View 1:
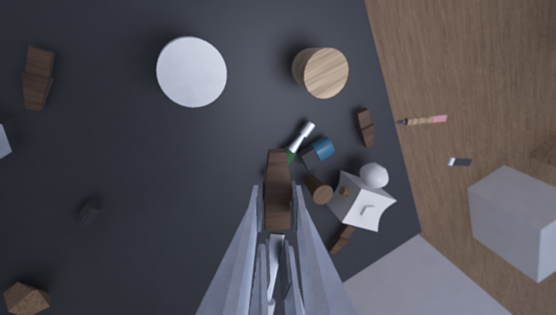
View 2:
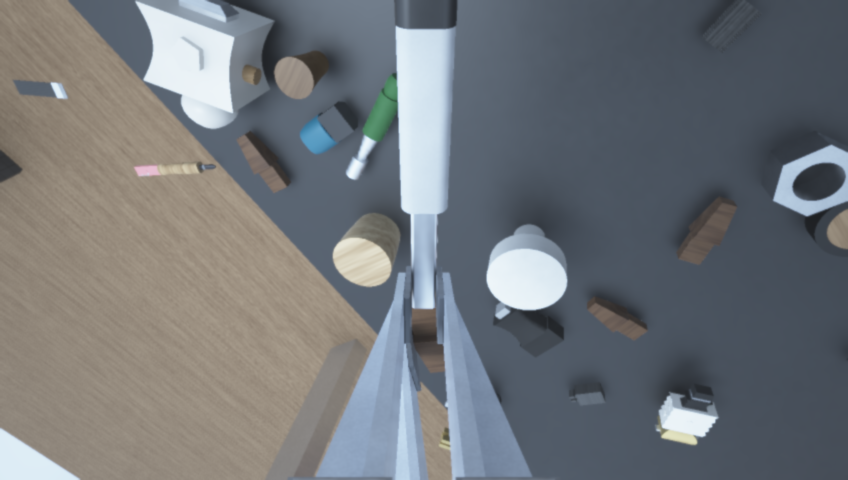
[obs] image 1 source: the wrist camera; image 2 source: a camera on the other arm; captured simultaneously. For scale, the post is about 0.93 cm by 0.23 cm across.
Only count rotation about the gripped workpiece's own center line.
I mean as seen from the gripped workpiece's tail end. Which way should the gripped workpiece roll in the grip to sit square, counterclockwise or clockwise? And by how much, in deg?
7 degrees clockwise
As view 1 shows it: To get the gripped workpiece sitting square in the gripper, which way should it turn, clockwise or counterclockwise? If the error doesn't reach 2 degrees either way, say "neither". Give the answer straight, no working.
clockwise
